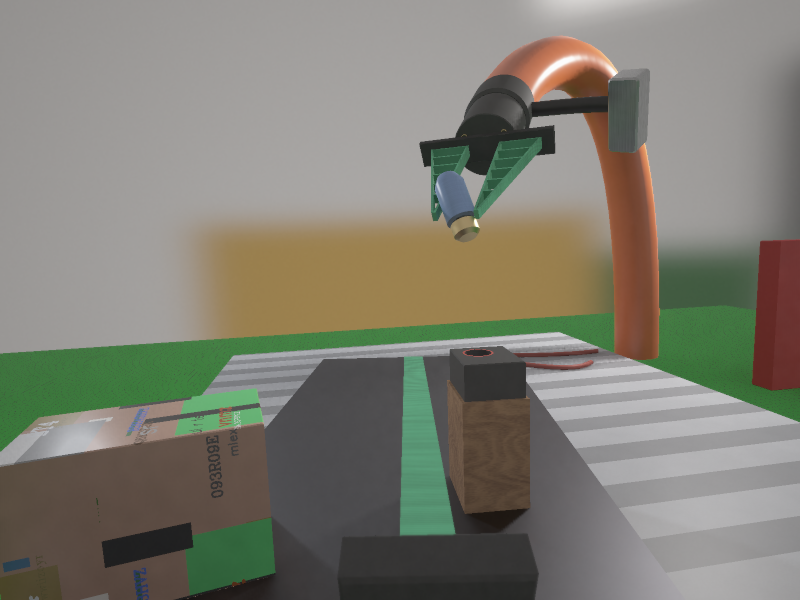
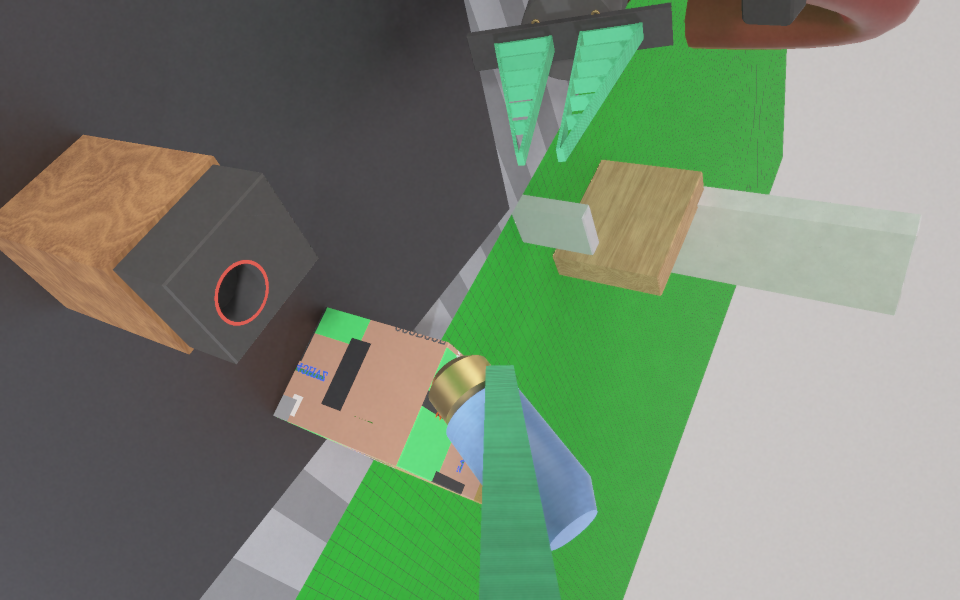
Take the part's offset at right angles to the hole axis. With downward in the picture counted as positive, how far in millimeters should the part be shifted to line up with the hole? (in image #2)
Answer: -4.4 mm
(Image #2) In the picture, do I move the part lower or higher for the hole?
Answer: Move it higher in the picture.
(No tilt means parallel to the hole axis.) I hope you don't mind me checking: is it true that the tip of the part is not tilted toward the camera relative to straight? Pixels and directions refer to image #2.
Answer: Yes
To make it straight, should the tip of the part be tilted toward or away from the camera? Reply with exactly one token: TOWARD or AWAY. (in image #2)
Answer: TOWARD
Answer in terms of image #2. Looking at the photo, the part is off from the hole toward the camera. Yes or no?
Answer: No
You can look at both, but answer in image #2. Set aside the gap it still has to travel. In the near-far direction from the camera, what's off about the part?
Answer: It's too far from the camera.
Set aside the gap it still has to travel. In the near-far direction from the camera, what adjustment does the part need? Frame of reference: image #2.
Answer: Move it nearer the camera.
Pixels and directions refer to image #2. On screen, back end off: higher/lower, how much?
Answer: Lower, 30.6°
